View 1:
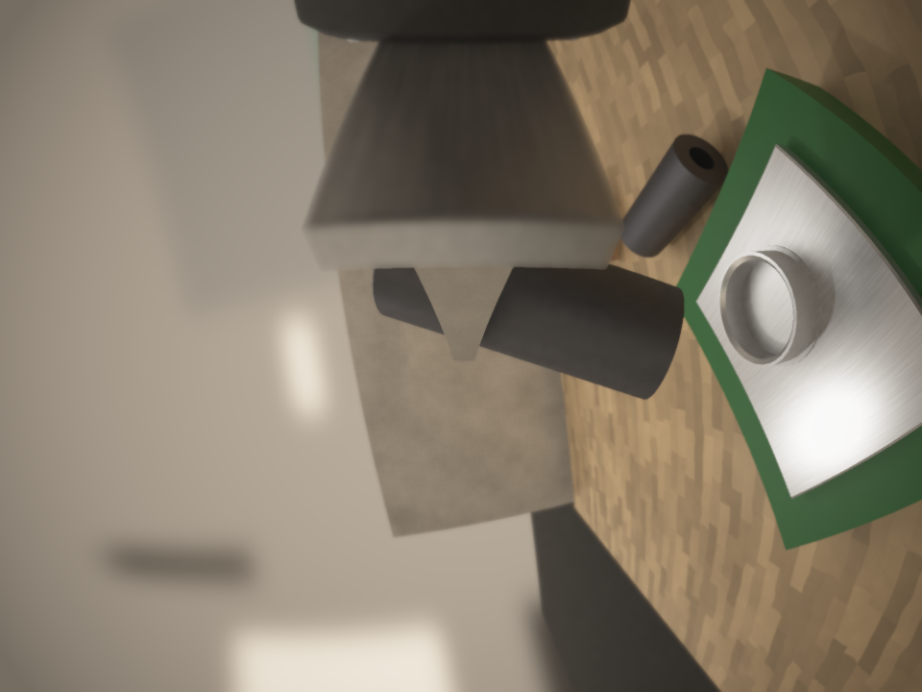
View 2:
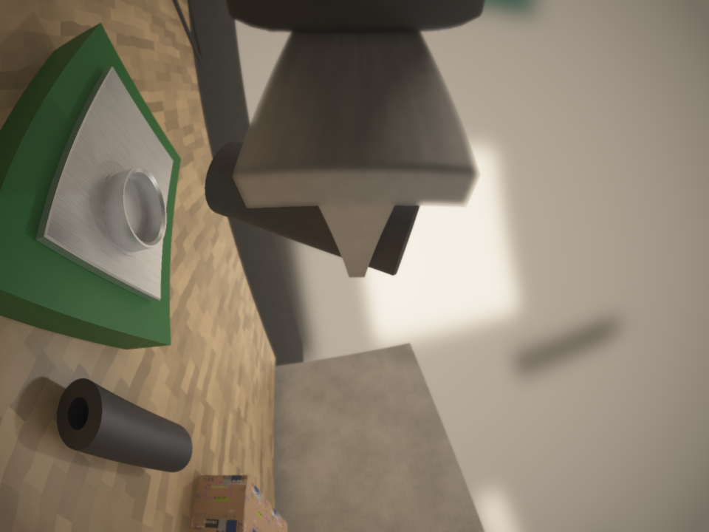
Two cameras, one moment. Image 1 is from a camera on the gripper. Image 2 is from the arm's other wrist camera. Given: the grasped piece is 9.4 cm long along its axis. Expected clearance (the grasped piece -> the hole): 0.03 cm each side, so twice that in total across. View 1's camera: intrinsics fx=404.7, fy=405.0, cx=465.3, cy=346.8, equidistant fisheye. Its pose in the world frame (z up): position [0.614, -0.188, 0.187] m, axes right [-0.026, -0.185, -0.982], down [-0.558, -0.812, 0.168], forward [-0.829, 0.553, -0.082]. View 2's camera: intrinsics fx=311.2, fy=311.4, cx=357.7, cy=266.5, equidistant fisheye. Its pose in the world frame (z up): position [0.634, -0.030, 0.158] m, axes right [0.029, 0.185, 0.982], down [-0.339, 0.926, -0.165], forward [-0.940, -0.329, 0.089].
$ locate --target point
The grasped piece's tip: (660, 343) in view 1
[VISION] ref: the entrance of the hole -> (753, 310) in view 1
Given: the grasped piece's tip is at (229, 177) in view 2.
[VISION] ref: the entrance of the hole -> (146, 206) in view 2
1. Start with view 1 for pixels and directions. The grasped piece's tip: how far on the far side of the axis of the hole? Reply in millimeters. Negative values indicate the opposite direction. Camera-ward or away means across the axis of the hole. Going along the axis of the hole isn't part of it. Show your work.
View 1: tip at (660, 343), hole at (753, 310)
View 2: tip at (229, 177), hole at (146, 206)
Let g be the gap along the axis, d the offset away from view 1's camera, and s the offset downward in view 1
s ≈ 4.9 mm
In view 1 it looks 32.9 mm out along the axis: 0.7 g + 0.72 d - 0.01 s = 32.9
In view 2 it looks -3.8 mm across the axis (down is positive): 0.93 d - 0.37 s = -3.8
Solving: g = 49.3 mm, d = -2.1 mm
Final answer: -2.1
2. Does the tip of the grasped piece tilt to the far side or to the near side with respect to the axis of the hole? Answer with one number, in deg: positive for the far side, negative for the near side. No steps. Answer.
-15
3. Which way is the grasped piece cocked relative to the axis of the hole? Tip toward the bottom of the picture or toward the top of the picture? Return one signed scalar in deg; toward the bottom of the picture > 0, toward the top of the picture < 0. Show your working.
Tip at (660, 343)
50 mm back along its center line: (517, 297)
If it were straight, that would be at (515, 371)
The difference has a component of 75.8 px toward the top of the picture
At about 3.22 px/mm, that's 75.8 / 3.22 = 23.5 mm
Its tail end leans asin(23.5 / 50) = 28° that way, so its tip points toward the bottom of the picture
Final answer: 28
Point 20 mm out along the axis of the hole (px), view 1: (718, 317)
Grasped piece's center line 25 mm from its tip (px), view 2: (270, 189)
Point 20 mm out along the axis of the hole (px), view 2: (177, 197)
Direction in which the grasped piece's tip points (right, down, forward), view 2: [-0.93, -0.33, 0.13]
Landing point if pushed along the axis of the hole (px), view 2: (148, 198)
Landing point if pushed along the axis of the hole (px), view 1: (759, 322)
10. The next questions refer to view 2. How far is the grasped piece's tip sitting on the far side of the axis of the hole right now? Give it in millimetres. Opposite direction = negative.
3.8
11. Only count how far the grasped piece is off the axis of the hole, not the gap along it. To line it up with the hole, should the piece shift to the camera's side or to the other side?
the camera's side
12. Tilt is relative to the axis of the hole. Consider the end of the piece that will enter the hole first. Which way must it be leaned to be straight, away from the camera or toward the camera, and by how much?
Toward the camera, 23°
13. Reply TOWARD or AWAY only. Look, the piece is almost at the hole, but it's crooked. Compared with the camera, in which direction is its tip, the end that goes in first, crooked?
AWAY
